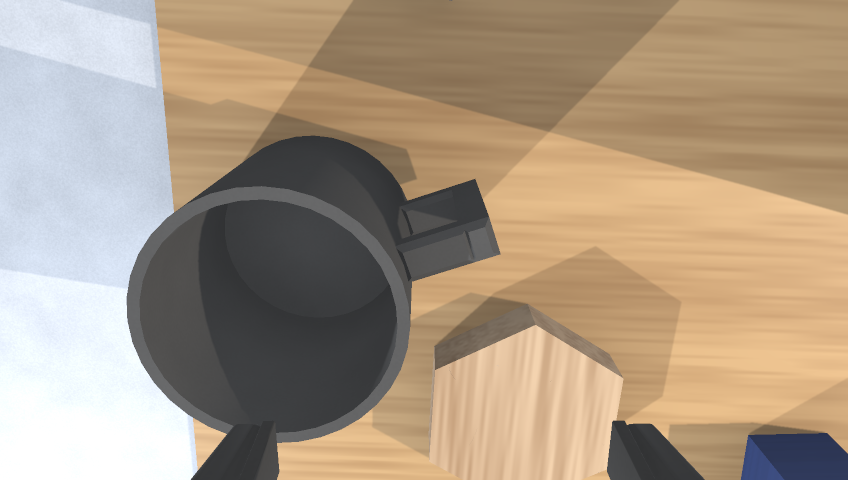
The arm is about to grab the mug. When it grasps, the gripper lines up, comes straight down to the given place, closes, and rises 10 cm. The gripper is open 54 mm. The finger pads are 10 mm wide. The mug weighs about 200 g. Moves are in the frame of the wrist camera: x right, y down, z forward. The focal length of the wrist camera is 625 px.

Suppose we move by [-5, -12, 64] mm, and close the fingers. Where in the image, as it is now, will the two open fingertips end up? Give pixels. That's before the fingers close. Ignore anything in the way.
[316, 322] and [519, 322]

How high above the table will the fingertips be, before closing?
87 mm

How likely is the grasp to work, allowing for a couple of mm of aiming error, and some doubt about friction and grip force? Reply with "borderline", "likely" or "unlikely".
unlikely
